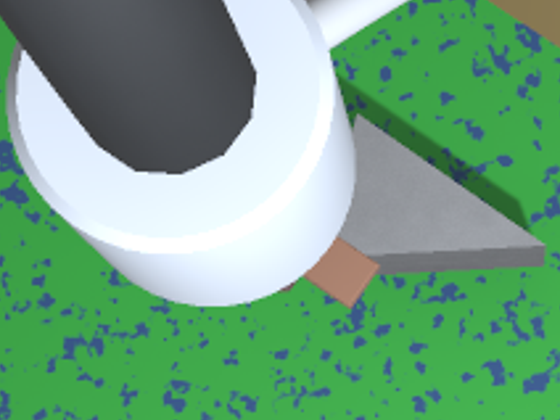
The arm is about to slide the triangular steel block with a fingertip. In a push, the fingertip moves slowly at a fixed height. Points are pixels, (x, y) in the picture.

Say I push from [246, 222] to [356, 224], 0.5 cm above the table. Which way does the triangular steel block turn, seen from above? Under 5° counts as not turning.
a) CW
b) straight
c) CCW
b
